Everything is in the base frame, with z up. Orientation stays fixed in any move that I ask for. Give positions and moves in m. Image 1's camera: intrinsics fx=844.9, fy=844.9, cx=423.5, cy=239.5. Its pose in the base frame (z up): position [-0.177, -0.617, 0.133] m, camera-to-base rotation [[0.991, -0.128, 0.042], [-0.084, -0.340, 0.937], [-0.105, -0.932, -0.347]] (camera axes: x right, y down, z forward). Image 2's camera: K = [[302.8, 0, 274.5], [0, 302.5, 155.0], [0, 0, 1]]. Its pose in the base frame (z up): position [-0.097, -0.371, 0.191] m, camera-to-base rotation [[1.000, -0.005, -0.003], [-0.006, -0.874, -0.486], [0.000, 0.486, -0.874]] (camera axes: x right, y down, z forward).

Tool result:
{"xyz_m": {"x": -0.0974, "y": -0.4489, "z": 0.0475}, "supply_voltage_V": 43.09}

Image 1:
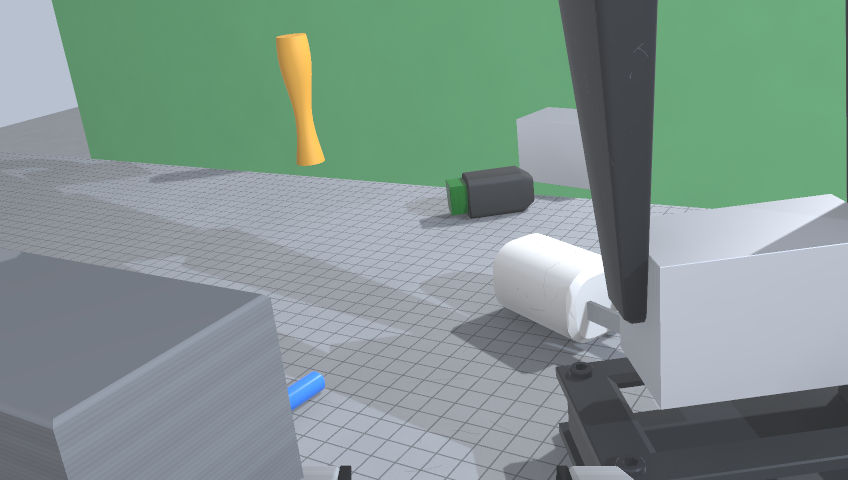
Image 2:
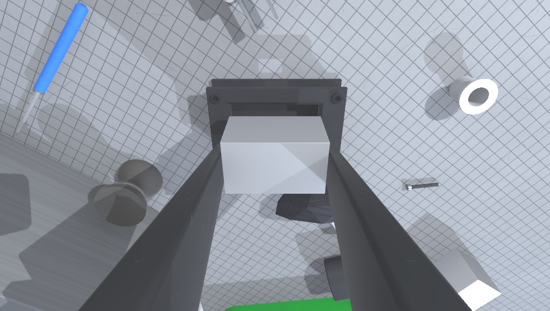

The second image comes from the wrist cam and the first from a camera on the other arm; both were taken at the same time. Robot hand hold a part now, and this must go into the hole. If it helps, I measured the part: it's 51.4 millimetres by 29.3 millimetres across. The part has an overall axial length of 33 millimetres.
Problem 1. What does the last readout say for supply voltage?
43.09 V
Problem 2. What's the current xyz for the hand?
{"x": -0.0974, "y": -0.4489, "z": 0.0475}
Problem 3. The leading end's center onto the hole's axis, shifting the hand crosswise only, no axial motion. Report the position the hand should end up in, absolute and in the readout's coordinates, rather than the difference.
{"x": -0.0974, "y": -0.4468, "z": 0.0475}
